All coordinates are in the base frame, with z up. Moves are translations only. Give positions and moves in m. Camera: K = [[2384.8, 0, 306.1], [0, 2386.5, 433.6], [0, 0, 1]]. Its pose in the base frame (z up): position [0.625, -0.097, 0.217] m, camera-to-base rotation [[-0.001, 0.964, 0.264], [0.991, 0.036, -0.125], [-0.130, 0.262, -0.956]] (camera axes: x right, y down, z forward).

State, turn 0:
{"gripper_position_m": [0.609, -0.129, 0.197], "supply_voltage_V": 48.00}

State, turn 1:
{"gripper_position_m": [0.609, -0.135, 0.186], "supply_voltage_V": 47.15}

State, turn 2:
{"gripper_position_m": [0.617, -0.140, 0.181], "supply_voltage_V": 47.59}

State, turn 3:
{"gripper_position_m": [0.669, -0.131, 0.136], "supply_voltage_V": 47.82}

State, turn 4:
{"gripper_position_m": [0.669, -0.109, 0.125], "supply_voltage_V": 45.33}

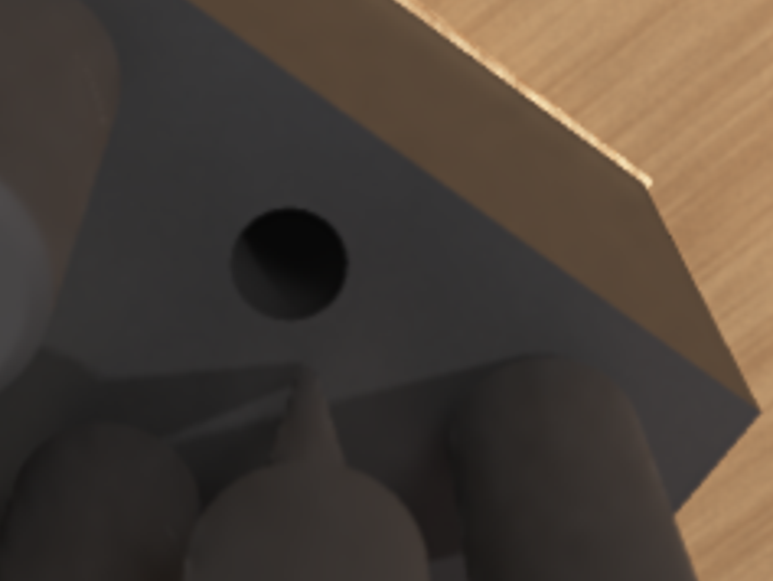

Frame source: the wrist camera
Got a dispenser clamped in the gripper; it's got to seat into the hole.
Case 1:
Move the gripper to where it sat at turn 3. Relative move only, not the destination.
[0.000, -0.022, 0.011]
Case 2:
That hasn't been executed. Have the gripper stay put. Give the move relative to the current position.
[0.000, 0.000, 0.000]
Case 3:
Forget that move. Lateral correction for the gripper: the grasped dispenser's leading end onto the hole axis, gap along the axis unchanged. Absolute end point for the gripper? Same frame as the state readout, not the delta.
[0.662, -0.110, 0.126]
